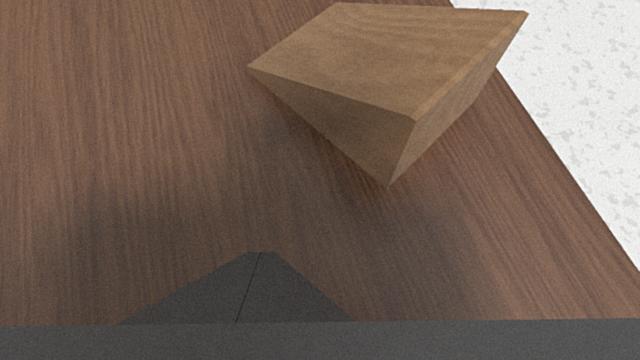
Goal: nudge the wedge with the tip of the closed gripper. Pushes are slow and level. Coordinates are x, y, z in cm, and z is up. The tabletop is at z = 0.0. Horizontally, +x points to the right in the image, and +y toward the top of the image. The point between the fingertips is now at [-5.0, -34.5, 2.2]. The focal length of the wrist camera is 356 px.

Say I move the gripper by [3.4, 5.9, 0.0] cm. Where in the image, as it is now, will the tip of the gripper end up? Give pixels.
[377, 80]

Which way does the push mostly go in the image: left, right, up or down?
up

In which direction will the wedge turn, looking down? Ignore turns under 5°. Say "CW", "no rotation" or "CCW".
no rotation
